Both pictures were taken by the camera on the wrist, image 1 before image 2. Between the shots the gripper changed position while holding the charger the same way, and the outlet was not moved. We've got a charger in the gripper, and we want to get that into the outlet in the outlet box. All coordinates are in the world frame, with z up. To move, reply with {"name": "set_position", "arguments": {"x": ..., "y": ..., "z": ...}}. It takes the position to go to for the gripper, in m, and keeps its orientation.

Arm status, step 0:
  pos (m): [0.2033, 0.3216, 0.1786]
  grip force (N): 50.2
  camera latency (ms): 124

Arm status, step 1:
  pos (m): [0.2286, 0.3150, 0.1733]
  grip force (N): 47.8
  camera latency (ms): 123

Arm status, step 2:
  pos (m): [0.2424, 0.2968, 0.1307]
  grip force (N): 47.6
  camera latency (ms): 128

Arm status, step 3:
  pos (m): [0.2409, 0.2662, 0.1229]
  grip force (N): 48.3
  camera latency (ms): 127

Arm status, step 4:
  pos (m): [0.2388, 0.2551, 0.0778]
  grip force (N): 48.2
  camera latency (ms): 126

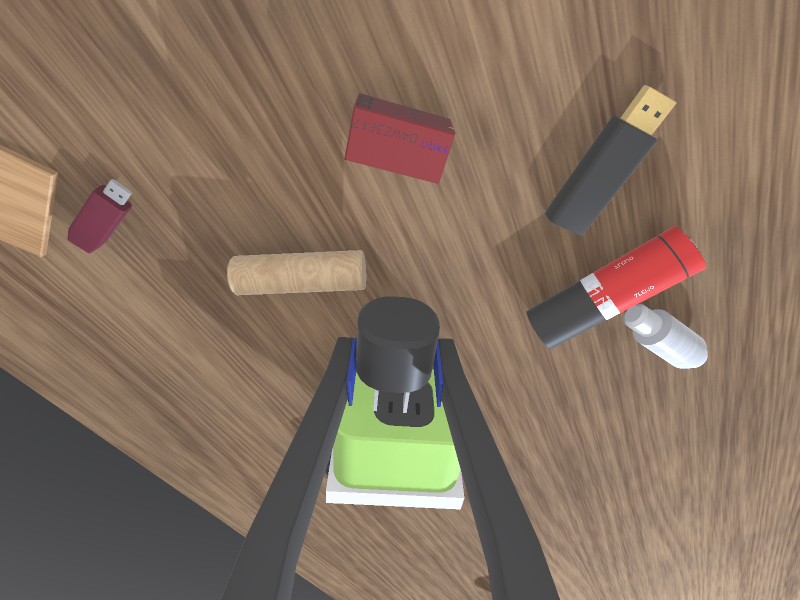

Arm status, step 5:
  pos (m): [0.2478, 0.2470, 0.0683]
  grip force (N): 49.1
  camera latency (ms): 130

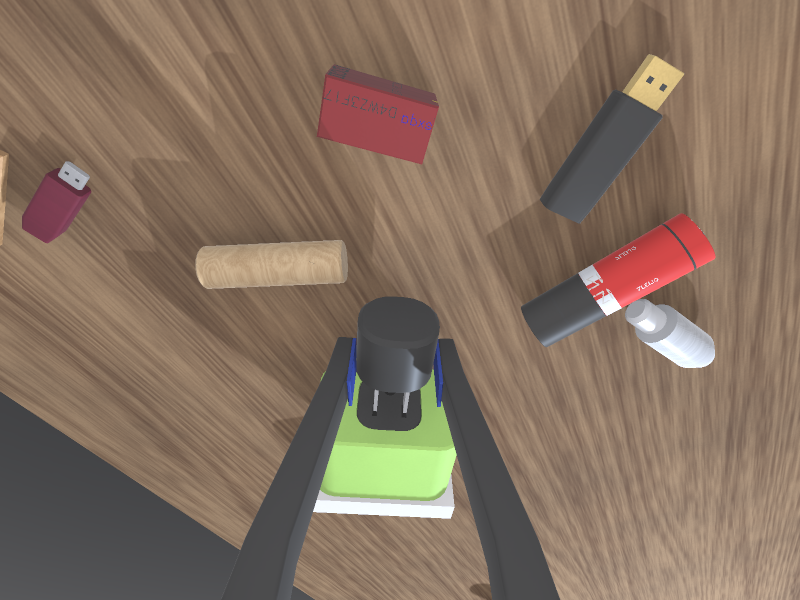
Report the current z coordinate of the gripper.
0.0683 m
